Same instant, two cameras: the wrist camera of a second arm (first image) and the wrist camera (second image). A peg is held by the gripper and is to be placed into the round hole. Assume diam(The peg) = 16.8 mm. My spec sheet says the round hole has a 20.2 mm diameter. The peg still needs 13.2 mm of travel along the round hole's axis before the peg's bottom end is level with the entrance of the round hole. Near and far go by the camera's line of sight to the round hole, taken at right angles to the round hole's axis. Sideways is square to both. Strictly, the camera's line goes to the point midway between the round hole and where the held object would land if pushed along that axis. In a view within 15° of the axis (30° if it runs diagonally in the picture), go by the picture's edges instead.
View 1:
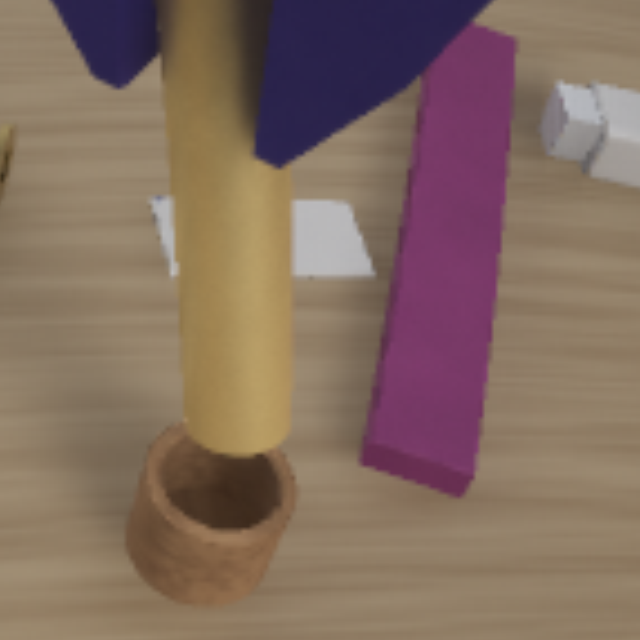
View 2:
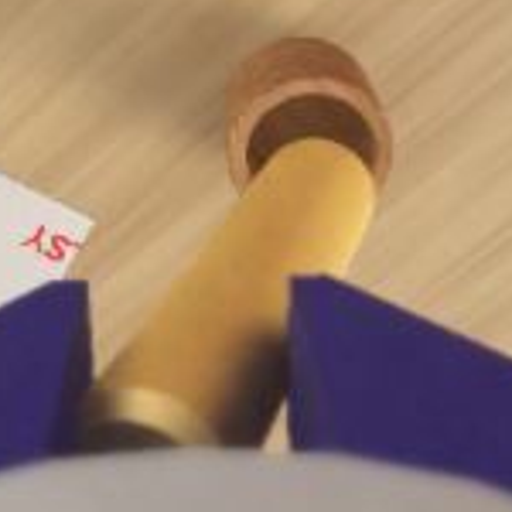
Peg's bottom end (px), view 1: (238, 430)
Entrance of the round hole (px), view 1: (221, 477)
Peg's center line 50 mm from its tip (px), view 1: (230, 156)
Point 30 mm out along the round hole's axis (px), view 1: (261, 366)
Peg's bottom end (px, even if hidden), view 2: (319, 190)
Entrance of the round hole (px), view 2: (310, 156)
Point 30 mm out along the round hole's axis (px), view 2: (333, 241)
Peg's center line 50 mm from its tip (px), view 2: (232, 330)
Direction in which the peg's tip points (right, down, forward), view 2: [0.30, -0.30, 0.91]
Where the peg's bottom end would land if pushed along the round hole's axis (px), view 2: (310, 155)
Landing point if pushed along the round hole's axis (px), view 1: (221, 477)
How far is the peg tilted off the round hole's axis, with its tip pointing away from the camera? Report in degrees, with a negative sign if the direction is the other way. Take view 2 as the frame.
10
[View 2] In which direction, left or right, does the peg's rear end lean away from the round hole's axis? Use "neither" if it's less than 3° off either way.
Left
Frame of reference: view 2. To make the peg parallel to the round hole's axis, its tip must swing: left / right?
Left
